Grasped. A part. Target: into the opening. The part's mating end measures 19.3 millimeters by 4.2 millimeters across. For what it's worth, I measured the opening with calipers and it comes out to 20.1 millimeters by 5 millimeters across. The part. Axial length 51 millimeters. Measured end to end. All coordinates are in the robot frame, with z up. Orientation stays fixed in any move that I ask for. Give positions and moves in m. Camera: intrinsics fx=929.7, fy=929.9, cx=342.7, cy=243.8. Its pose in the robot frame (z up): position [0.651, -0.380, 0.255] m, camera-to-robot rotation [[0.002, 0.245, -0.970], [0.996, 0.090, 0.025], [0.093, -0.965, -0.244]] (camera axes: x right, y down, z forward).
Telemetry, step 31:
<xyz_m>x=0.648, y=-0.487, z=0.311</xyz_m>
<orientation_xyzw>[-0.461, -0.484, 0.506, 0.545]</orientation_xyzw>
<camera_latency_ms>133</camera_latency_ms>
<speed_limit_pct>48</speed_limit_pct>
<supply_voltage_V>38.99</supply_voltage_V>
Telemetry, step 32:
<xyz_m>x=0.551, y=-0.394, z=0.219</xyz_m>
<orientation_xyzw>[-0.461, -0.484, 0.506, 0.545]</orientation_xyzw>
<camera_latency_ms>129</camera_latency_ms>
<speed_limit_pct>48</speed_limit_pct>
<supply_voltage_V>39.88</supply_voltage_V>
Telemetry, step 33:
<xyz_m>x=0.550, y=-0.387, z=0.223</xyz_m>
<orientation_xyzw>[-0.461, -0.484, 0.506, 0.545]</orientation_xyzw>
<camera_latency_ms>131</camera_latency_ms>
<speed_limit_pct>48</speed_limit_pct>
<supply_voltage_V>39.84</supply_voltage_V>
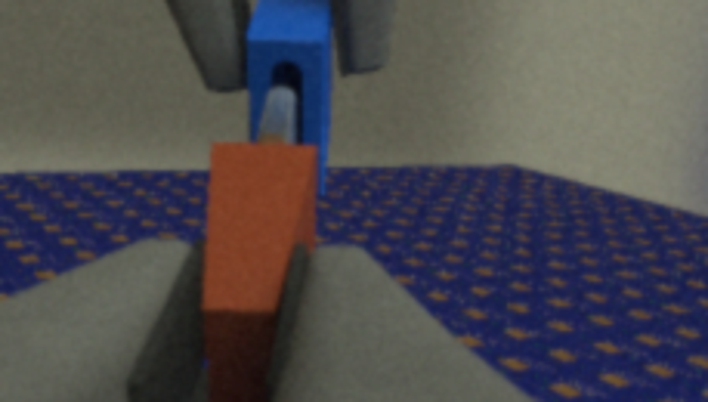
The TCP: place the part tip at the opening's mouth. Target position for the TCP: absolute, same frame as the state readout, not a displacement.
x=0.541, y=-0.387, z=0.226
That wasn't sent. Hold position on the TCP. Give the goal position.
x=0.550, y=-0.387, z=0.223
